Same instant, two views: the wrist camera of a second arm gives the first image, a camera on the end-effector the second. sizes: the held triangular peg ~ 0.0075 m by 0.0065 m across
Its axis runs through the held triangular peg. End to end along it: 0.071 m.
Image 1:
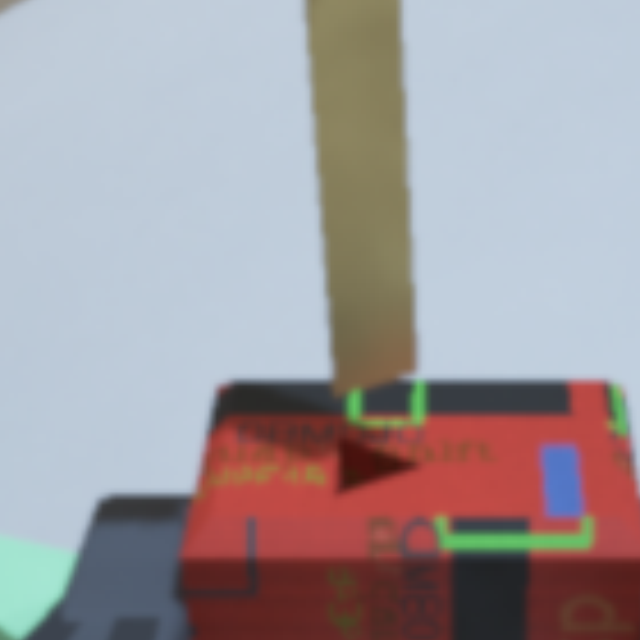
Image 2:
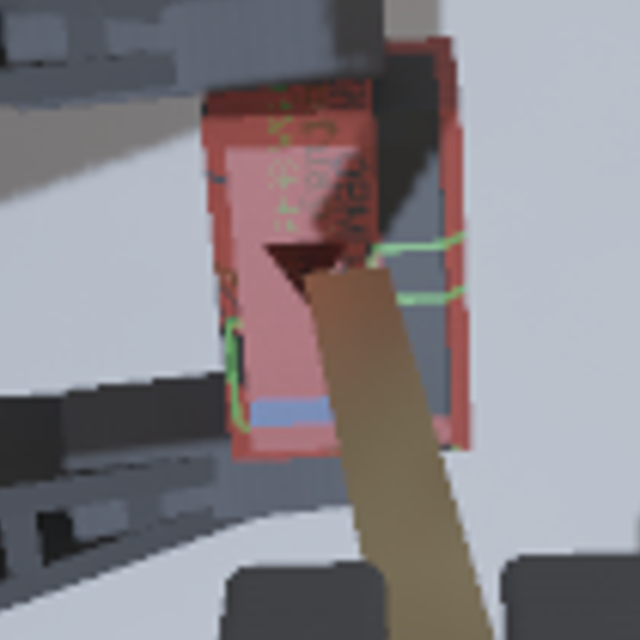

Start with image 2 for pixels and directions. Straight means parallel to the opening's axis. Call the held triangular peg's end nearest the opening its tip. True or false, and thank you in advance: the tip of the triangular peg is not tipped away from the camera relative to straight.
False
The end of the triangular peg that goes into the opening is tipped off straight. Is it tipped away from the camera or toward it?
away
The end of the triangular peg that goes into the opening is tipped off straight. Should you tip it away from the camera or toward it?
toward
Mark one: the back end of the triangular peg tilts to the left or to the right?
right
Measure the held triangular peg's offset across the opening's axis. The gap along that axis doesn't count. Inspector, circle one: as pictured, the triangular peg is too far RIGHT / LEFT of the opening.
Right
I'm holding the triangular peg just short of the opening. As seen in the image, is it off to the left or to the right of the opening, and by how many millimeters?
To the right, 3.6 mm
